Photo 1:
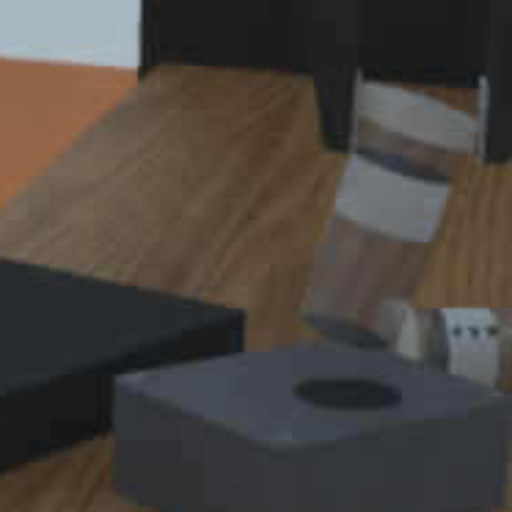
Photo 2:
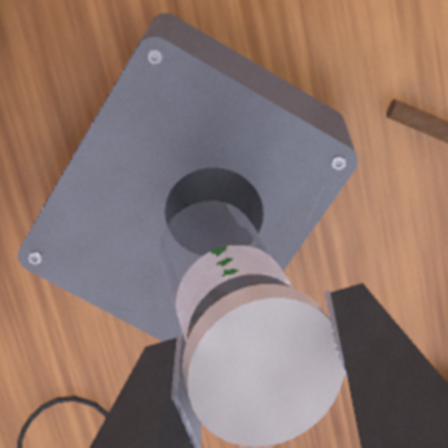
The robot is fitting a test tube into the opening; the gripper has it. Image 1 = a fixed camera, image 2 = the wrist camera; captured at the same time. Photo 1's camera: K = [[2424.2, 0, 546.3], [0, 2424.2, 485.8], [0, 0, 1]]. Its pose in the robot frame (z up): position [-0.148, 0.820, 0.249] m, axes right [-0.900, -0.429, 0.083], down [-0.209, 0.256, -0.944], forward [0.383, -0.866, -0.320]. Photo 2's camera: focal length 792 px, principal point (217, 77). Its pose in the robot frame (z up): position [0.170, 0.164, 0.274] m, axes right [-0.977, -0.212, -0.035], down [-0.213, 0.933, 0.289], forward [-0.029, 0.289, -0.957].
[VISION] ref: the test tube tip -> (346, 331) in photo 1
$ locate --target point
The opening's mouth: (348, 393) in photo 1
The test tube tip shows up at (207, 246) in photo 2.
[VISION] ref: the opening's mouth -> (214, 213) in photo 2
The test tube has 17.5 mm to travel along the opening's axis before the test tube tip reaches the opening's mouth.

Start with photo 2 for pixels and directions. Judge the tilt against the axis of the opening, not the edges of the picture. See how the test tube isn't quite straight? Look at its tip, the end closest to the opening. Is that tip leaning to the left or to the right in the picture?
Left
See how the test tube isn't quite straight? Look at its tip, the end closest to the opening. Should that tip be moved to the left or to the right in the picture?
Right
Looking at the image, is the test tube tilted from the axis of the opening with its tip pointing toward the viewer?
no
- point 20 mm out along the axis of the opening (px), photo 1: (352, 322)
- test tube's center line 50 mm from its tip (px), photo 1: (405, 155)
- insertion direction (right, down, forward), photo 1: [-0.08, 0.94, 0.32]
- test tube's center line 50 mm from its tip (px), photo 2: (251, 338)
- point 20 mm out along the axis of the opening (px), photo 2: (211, 246)
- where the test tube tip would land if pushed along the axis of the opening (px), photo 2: (210, 217)
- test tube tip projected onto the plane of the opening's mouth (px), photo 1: (342, 394)
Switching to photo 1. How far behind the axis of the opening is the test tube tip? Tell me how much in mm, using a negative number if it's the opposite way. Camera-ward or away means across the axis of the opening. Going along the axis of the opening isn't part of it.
-1.0
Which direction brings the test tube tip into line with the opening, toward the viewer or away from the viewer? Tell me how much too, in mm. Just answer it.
away, 1.0 mm
